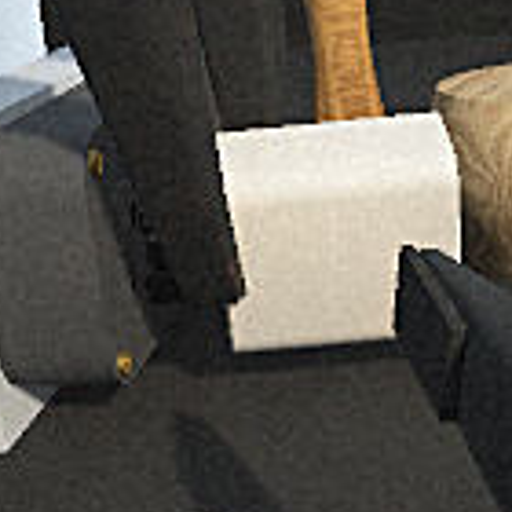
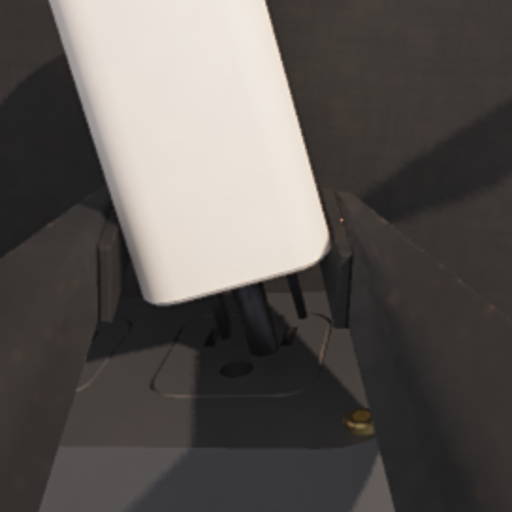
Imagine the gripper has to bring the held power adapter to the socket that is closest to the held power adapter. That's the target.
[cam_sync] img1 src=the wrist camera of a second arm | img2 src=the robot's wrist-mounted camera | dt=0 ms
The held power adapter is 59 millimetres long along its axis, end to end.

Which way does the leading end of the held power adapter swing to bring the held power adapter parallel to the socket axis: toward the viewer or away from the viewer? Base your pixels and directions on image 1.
away
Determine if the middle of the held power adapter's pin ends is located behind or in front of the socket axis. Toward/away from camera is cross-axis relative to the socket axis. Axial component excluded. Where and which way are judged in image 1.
in front
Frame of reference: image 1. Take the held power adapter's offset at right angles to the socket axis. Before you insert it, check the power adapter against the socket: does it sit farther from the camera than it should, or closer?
Closer
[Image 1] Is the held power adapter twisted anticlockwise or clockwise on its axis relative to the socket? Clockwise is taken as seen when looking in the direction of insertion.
anticlockwise
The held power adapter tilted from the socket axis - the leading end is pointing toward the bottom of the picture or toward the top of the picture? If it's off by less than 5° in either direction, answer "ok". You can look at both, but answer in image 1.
ok
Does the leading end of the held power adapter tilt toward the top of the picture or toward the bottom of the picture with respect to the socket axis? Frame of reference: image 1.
down
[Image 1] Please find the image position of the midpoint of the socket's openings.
(138, 244)
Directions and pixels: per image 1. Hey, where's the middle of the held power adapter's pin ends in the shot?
(145, 250)
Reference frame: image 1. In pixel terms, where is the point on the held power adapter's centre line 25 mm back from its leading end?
(274, 239)
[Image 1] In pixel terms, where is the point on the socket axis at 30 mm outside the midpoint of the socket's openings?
(288, 236)
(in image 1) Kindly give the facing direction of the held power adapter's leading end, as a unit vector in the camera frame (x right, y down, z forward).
[-0.99, 0.10, 0.13]
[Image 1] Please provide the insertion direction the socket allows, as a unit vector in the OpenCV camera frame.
[-0.96, 0.06, 0.28]
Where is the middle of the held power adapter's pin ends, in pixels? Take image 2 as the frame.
(265, 335)
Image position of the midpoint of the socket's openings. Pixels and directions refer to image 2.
(244, 351)
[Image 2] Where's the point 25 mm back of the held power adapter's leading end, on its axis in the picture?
(221, 184)
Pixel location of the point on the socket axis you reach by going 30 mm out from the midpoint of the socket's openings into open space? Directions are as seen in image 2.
(220, 167)
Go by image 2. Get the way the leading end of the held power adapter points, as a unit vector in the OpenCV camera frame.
[0.27, 0.94, 0.18]
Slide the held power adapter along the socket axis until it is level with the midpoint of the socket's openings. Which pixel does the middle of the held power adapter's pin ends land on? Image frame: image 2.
(267, 349)
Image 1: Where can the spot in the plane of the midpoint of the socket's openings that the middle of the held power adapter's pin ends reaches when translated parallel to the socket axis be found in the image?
(133, 251)
